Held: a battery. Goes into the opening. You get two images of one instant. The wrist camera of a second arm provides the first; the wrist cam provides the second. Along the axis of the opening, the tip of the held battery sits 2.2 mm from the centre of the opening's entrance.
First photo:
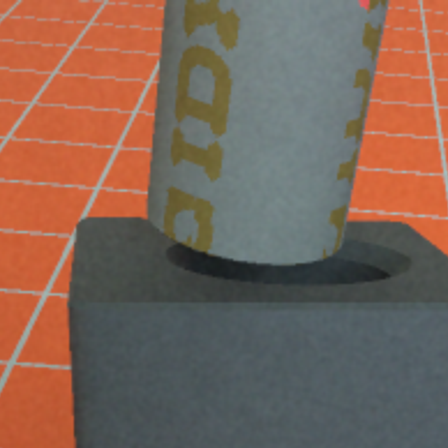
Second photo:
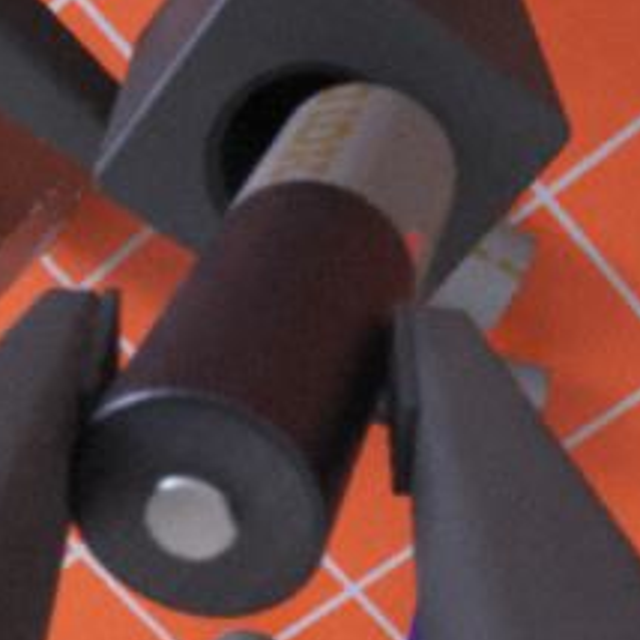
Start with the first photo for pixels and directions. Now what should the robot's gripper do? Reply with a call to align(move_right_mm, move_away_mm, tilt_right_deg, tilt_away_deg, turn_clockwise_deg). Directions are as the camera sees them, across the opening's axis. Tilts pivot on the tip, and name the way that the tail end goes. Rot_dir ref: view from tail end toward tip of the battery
align(4.7, -4.0, -7, 10, 0)
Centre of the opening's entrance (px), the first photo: (288, 256)
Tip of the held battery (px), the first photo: (245, 226)
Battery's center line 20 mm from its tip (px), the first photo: (273, 27)
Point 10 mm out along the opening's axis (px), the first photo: (291, 156)
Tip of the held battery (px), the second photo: (365, 170)
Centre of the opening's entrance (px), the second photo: (312, 167)
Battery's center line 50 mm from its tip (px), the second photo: (258, 383)
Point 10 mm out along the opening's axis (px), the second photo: (312, 204)
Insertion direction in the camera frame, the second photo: [0.00, -0.53, 0.85]
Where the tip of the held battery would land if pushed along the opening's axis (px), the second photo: (365, 163)
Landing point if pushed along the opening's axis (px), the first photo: (244, 247)
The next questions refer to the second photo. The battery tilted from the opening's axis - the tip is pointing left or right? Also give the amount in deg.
Right, 12°
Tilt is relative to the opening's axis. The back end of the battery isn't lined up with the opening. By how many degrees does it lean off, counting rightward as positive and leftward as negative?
-12°
